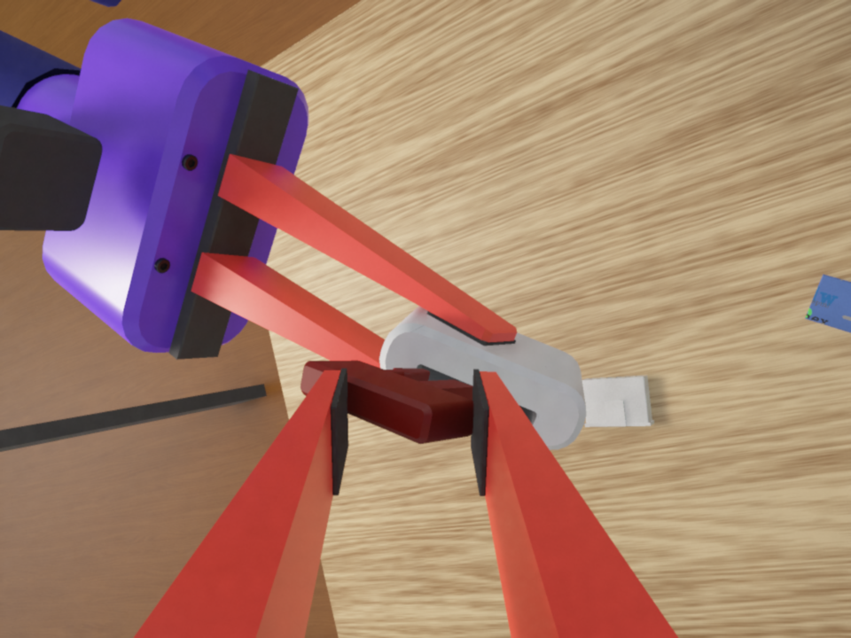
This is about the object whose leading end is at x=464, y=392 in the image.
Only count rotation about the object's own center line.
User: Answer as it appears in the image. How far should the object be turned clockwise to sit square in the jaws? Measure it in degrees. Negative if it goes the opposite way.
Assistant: -13
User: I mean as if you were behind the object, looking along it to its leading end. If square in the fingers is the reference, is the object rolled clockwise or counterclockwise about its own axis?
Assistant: clockwise
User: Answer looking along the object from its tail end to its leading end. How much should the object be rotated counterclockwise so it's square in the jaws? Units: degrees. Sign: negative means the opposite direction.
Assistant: 13
